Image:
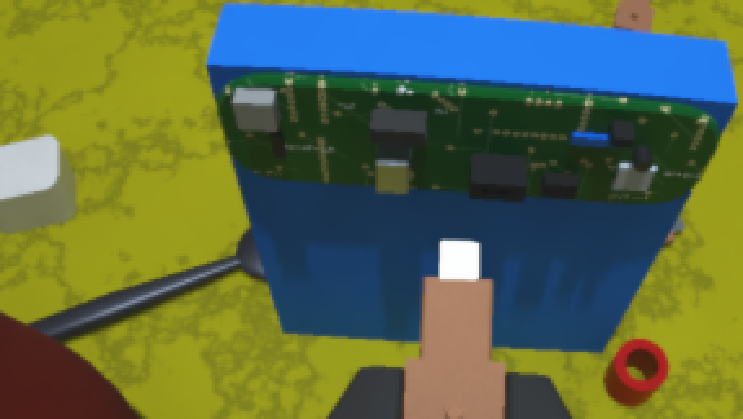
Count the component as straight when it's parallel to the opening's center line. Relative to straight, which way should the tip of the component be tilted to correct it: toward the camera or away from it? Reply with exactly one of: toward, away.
away
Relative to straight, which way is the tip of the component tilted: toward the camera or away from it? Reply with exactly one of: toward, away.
toward
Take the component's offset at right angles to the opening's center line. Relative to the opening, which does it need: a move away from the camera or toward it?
away
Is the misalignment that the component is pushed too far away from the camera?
No
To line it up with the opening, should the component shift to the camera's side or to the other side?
the other side
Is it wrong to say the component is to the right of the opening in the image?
Yes
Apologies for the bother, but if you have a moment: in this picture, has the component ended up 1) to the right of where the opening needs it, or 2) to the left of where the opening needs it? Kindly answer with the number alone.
2
